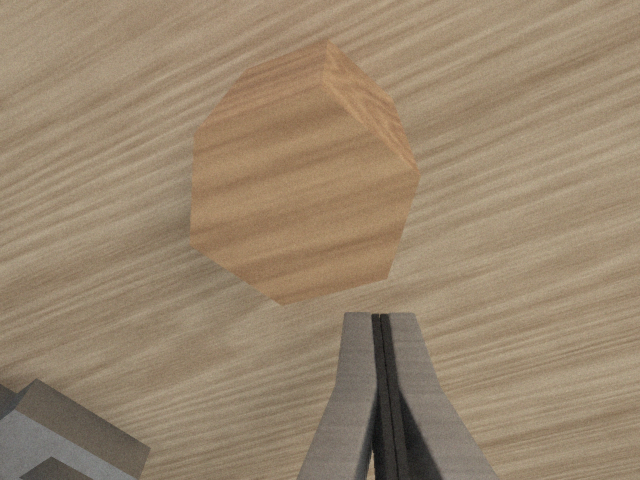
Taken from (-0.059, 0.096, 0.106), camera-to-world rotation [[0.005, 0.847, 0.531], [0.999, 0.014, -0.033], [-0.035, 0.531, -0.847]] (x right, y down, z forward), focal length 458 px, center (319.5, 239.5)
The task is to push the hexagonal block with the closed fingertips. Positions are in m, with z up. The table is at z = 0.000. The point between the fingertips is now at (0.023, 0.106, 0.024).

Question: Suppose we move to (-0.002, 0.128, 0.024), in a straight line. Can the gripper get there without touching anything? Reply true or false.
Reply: true
